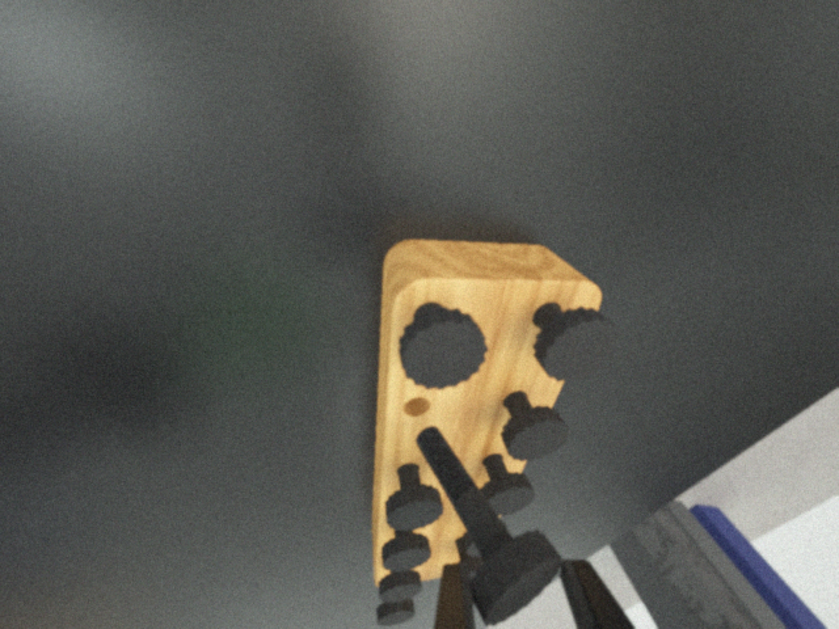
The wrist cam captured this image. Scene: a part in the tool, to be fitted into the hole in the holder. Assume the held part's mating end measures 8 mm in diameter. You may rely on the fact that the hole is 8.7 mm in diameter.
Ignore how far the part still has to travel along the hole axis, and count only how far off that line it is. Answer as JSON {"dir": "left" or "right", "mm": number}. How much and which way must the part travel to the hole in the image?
{"dir": "left", "mm": 1.1}

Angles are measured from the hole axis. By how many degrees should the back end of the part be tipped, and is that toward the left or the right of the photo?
16°, toward the left.

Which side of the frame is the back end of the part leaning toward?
Right

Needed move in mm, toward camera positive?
2.3 mm

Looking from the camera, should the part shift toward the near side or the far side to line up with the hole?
Near side

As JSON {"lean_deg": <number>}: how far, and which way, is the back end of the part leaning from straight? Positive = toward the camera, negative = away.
{"lean_deg": 2}
